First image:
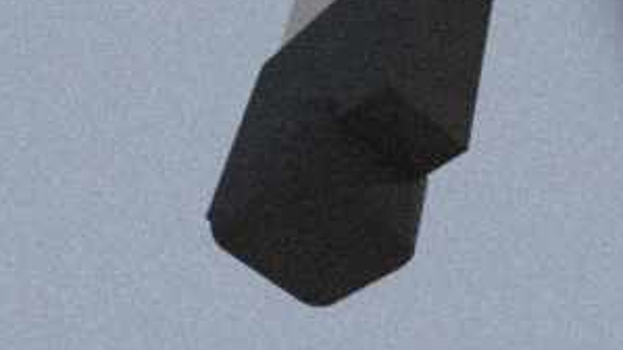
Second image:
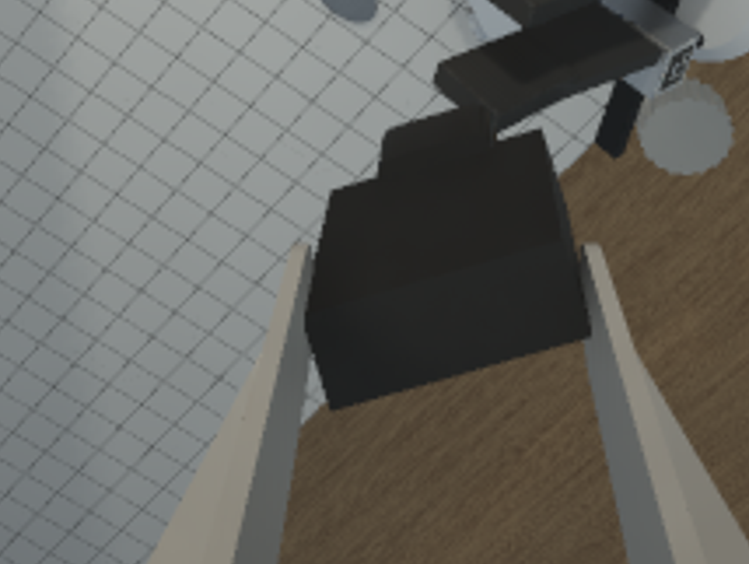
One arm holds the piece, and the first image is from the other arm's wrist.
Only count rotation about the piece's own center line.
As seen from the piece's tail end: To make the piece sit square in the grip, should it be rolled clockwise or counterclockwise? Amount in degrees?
Clockwise, 17 degrees
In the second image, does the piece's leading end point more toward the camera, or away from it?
Away
